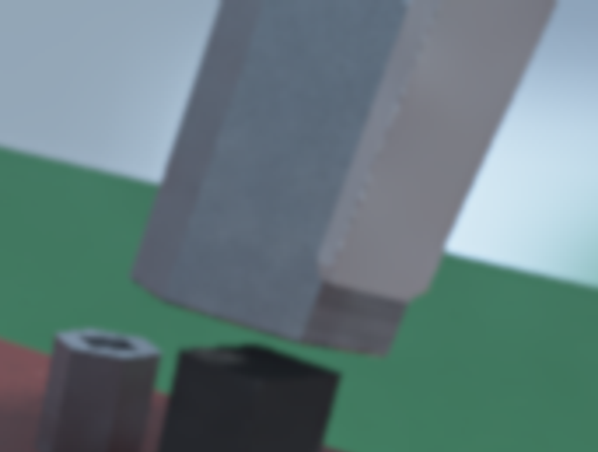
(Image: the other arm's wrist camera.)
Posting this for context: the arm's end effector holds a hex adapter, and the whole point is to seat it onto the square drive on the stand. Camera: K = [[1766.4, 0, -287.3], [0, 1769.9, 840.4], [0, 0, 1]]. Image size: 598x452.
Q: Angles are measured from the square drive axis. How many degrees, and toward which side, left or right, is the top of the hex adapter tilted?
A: 7 degrees, right
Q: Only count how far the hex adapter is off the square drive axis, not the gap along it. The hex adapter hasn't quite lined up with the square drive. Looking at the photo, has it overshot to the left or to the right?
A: It has overshot to the left.
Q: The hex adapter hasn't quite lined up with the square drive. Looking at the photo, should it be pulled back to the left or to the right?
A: It should be pulled back to the right.
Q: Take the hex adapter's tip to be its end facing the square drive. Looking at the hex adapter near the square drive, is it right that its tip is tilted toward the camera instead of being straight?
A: Yes
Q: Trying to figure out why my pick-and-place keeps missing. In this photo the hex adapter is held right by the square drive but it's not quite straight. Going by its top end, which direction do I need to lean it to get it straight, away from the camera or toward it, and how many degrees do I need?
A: Toward the camera, 6°
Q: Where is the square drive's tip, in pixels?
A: [259, 361]
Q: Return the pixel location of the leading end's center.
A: [254, 317]
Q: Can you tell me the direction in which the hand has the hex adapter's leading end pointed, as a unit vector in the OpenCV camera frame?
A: [-0.23, 0.87, 0.43]
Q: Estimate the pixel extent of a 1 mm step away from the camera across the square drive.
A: 2.1
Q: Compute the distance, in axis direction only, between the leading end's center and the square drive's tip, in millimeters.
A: 4.1 mm
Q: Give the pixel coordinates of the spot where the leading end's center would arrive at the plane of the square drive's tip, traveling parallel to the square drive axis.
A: [245, 356]
